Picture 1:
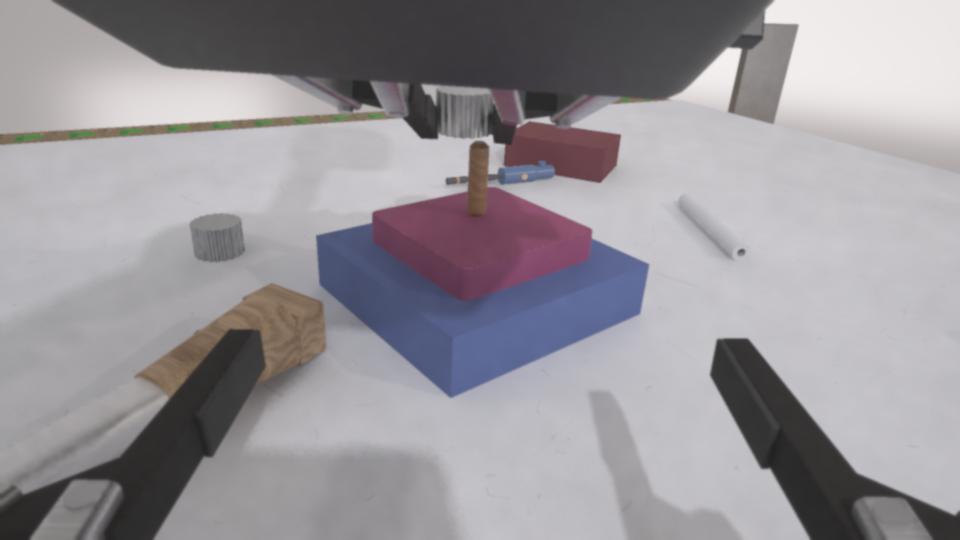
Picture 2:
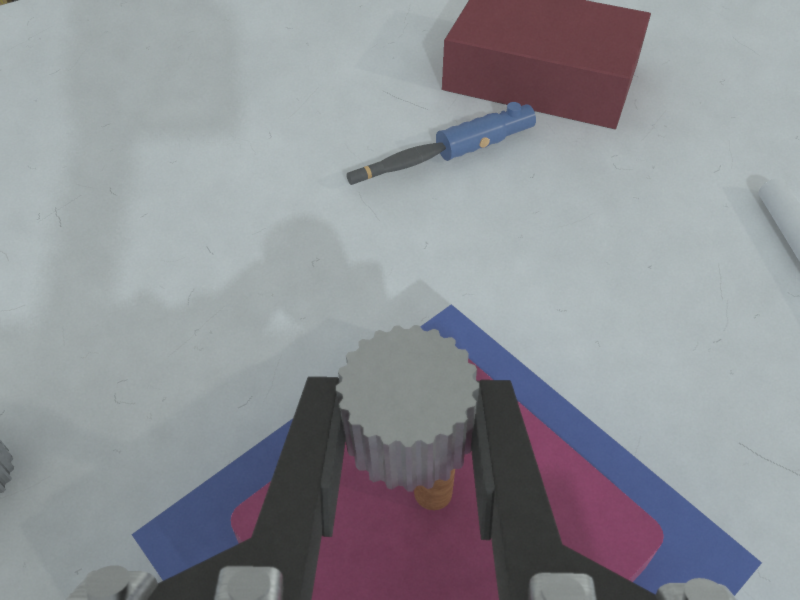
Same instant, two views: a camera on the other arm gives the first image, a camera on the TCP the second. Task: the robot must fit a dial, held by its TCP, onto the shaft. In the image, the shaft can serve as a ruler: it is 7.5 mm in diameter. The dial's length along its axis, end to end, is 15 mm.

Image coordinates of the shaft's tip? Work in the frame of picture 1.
(479, 141)

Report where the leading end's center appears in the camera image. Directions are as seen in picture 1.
(465, 131)

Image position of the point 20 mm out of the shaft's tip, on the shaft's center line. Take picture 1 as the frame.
(482, 85)

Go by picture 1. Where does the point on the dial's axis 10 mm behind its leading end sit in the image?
(466, 102)

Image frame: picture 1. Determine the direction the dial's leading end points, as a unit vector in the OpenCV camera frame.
[-0.02, 0.89, 0.46]

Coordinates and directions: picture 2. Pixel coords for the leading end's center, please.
(409, 430)

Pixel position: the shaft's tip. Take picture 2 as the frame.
(438, 422)

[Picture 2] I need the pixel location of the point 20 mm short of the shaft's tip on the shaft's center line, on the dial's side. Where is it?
(443, 354)

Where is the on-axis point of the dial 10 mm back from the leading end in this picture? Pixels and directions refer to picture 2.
(408, 398)

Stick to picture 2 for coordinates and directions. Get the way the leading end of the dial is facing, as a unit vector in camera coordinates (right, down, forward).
[0.03, 0.62, 0.79]

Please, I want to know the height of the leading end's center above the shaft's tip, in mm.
4.7 mm

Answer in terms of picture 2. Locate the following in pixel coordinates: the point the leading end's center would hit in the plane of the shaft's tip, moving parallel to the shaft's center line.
(408, 444)

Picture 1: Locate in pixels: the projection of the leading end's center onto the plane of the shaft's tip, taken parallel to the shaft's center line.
(465, 144)

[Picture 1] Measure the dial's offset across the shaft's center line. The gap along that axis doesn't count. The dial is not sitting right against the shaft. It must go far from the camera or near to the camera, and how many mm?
Far from the camera, by 4.0 mm.

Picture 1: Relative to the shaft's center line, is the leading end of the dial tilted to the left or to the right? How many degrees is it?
Right, 2 degrees

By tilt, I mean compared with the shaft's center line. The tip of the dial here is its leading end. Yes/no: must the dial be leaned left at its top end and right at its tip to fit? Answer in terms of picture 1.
no

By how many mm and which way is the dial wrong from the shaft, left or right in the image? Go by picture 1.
5.3 mm left

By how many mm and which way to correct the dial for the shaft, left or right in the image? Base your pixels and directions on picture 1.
5.3 mm right

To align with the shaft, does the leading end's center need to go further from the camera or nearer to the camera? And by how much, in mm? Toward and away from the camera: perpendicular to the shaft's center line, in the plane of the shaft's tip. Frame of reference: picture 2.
Further, 4.6 mm

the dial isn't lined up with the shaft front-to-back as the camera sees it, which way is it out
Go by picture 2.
forward, toward the camera

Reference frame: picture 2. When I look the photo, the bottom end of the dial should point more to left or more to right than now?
left

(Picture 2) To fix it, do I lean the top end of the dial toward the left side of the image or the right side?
Right side
